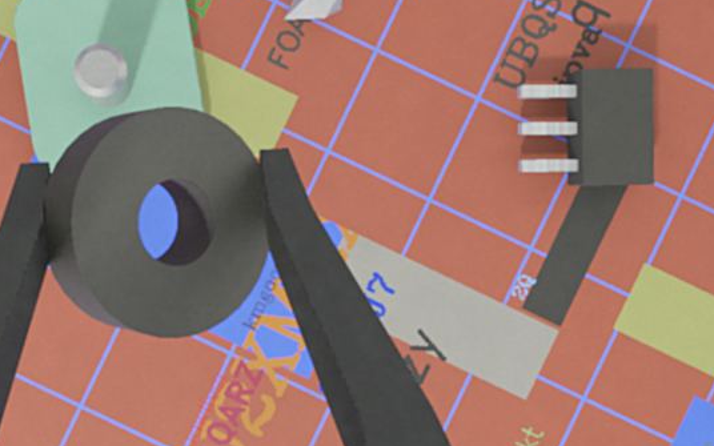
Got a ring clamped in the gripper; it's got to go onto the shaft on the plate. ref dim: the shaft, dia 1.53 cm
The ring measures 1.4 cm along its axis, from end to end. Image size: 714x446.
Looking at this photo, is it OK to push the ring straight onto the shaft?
No. Swing the ring's rear end 30.1 deg left, pivoting on its leading end. Shift the ring 15 mm left and 41 mm up in the image. Then guide it straight on.
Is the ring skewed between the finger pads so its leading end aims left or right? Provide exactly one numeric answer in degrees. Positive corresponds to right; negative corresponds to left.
-30.0
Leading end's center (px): (141, 220)
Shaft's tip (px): (99, 69)
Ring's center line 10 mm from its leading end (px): (166, 221)
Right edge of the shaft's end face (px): (119, 69)
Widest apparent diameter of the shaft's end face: 40 px
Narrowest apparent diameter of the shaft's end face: 39 px
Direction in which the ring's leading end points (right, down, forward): [-0.50, 0.01, 0.87]
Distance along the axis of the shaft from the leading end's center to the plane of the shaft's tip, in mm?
Unclear from nearly end-on: about 80 to 109 mm. A side view would help.
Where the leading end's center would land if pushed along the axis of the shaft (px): (152, 212)
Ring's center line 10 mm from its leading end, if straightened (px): (139, 222)
